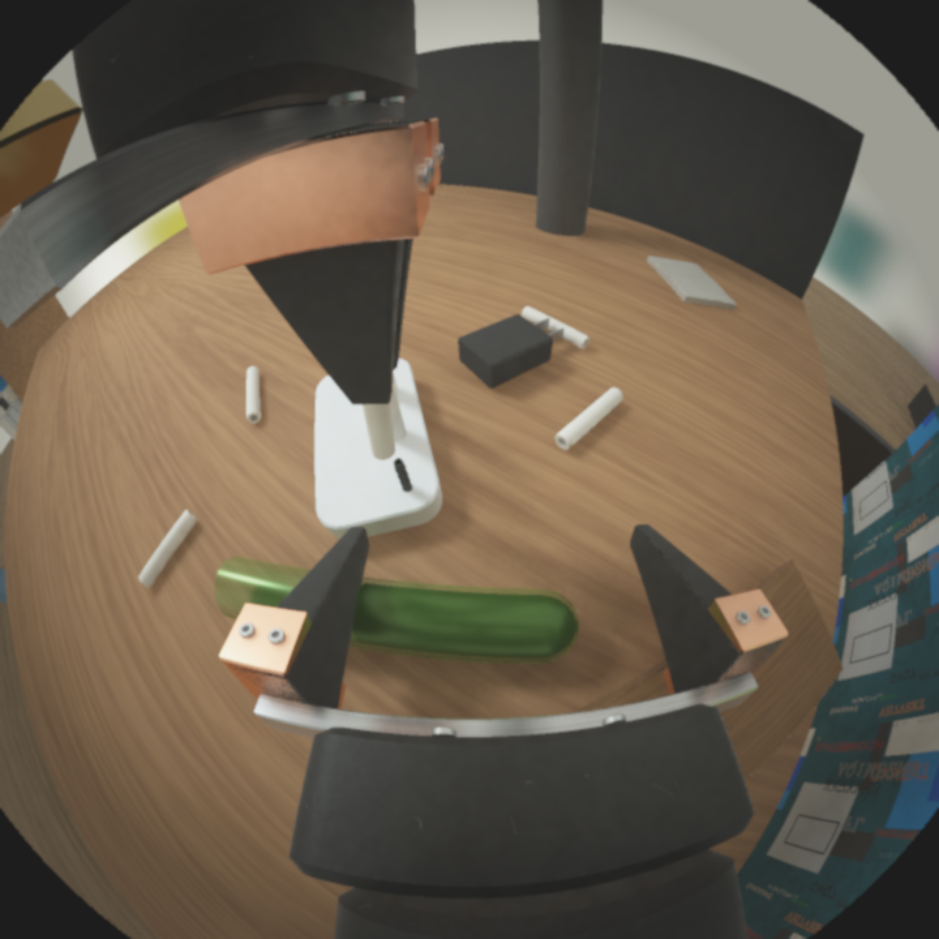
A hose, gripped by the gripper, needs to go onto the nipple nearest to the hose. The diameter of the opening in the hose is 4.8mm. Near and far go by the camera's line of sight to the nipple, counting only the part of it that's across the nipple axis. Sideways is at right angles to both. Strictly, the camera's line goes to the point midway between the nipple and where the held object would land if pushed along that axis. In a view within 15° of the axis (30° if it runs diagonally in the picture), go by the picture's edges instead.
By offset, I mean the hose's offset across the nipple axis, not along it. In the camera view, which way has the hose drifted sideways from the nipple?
To the left
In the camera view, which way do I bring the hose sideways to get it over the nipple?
To the right
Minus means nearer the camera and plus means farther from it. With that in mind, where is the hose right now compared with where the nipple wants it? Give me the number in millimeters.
+4.4 mm
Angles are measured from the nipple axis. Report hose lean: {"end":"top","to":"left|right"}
{"end":"top","to":"right"}
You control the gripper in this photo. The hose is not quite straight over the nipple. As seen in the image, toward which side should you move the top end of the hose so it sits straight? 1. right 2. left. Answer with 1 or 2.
2
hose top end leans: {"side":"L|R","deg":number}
{"side":"R","deg":7}
